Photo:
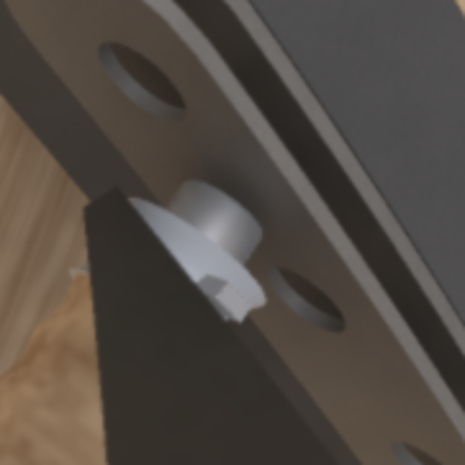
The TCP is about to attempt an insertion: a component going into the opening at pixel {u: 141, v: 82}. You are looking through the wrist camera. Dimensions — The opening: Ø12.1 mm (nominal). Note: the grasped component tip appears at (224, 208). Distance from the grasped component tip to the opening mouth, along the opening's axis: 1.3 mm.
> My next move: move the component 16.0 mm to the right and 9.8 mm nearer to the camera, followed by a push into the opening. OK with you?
Not yet. That move goes the wrong way. Swing the component's back end 4 deg to the left and 5 deg nearer to the camera, pivoting on its tip. Move the component 16.0 mm to the left and 9.8 mm nearer to the camera. Then guide it straight in.
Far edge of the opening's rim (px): (131, 99)
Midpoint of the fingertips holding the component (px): (162, 288)
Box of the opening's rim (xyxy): [98, 41, 186, 121]
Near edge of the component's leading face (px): (234, 200)
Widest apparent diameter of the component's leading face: 91 px
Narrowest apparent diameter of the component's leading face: 24 px
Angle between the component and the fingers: 67 deg
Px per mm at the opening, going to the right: 9.2
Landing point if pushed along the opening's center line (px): (231, 200)
